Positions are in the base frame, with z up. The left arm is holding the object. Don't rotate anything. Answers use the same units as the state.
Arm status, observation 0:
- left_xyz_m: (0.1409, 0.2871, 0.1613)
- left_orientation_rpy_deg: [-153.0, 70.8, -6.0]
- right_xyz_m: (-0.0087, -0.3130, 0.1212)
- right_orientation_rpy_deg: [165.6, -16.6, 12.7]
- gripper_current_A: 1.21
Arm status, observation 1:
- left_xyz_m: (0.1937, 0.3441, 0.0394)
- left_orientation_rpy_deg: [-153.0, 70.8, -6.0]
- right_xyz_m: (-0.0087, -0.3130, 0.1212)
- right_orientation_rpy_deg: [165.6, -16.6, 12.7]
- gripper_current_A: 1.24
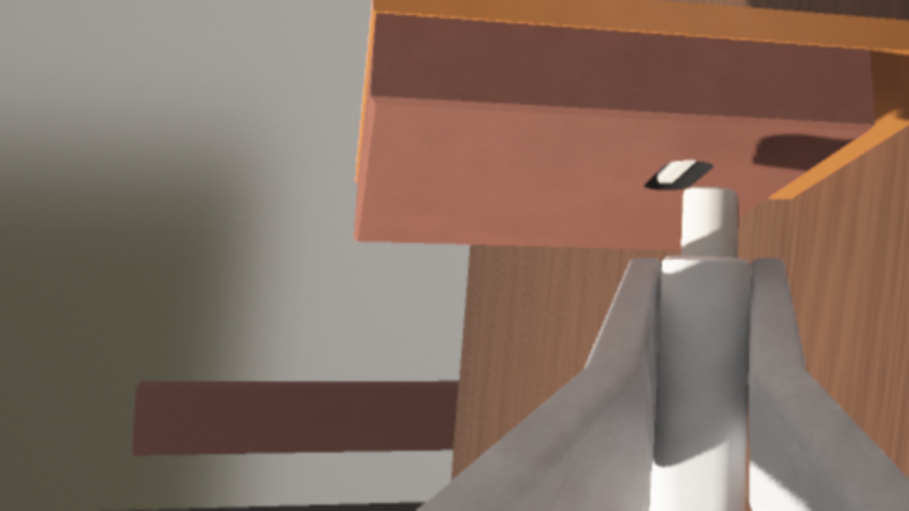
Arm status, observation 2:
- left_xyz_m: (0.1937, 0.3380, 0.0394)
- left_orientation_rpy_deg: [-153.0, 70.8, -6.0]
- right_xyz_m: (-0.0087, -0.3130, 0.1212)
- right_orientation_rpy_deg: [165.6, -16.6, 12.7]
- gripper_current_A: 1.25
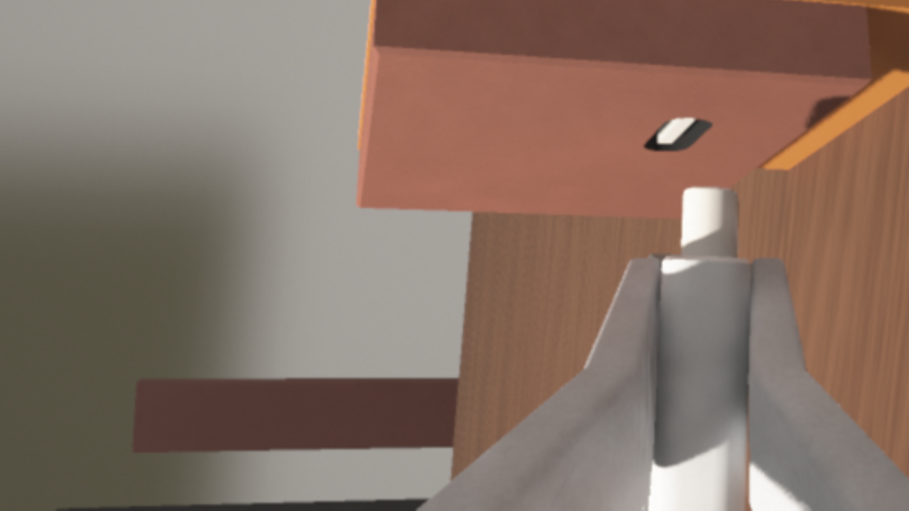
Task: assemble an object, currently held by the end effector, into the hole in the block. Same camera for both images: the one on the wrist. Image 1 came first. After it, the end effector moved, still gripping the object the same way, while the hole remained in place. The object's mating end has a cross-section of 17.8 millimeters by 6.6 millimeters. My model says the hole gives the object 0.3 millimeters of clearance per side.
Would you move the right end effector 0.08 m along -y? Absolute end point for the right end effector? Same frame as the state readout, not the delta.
(-0.0087, -0.3930, 0.1212)
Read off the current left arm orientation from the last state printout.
[-153.0, 70.8, -6.0]
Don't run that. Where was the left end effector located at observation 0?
(0.1409, 0.2871, 0.1613)
